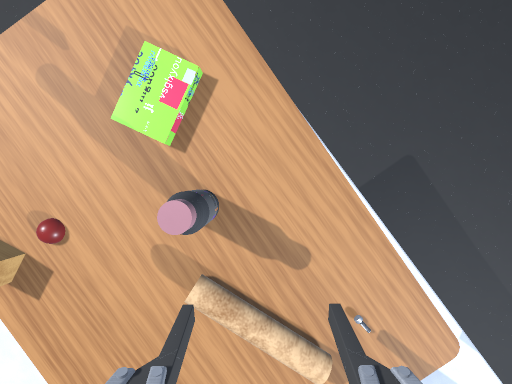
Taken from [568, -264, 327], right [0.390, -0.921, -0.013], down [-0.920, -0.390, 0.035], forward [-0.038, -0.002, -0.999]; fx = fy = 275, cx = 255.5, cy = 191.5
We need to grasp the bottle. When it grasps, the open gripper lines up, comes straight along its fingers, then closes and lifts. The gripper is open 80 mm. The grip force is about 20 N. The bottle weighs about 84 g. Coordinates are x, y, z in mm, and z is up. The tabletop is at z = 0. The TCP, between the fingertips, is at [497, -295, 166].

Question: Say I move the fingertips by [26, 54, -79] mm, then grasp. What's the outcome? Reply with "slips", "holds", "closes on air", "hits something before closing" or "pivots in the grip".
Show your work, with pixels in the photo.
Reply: Open fingertips: [170, 219] and [261, 218]
Their height above the table: 86 mm
Way in: a finger hits the bottle at [162, 229].
Answer: hits something before closing
